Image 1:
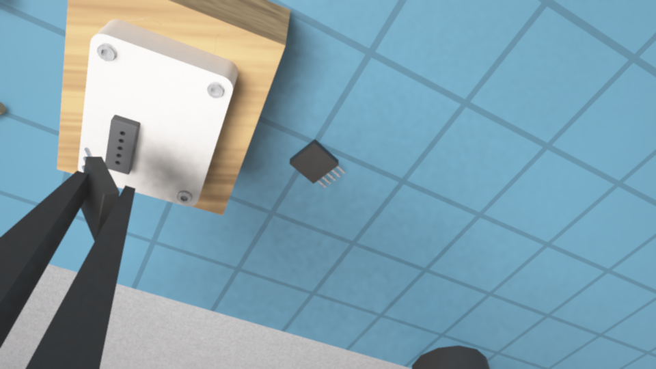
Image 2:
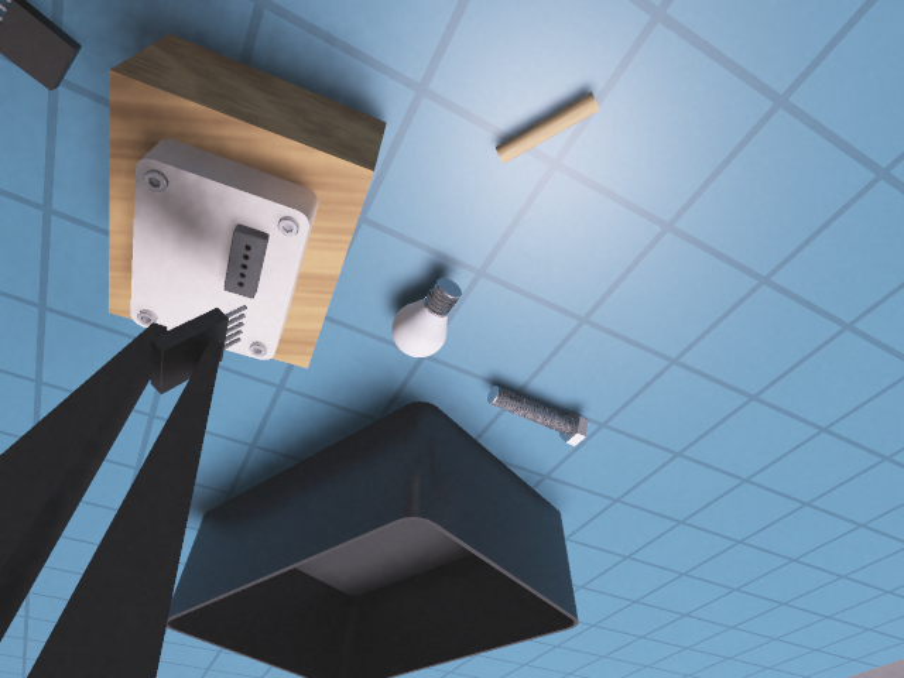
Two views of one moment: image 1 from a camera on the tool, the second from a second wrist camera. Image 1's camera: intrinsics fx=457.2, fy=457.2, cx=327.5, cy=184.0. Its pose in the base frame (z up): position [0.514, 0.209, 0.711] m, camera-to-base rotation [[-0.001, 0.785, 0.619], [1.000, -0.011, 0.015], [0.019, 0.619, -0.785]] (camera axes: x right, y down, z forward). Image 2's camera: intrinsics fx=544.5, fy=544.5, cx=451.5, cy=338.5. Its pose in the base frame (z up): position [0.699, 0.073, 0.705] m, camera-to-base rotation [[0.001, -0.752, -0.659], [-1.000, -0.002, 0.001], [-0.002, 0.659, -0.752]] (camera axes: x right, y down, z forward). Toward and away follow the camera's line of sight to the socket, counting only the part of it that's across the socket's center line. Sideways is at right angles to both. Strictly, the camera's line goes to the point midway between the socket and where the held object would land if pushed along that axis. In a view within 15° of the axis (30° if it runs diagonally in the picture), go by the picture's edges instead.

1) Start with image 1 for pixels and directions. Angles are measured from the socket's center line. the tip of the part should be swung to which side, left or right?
right
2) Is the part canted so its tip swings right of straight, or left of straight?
Left
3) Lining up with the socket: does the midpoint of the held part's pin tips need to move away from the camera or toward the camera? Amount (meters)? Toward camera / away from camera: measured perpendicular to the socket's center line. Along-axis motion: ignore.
Away, 0.0022 m
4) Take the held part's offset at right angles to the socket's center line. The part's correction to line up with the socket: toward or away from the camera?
Away
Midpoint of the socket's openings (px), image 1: (120,148)
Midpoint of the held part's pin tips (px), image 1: (83,166)
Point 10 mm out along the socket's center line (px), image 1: (110,164)
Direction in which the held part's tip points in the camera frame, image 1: [-0.57, -0.61, 0.56]
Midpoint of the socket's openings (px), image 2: (243,266)
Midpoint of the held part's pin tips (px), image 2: (242,323)
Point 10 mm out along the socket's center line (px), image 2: (233,286)
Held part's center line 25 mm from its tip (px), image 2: (158,366)
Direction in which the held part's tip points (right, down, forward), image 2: [0.55, -0.45, 0.70]
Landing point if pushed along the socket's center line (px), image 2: (261,282)
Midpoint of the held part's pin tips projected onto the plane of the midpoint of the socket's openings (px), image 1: (105,135)
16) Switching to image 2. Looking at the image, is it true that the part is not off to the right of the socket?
No
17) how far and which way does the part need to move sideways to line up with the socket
6.3 mm left
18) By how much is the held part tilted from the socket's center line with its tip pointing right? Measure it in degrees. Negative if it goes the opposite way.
+32
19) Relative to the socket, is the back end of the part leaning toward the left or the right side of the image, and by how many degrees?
Toward the left side, 32 degrees
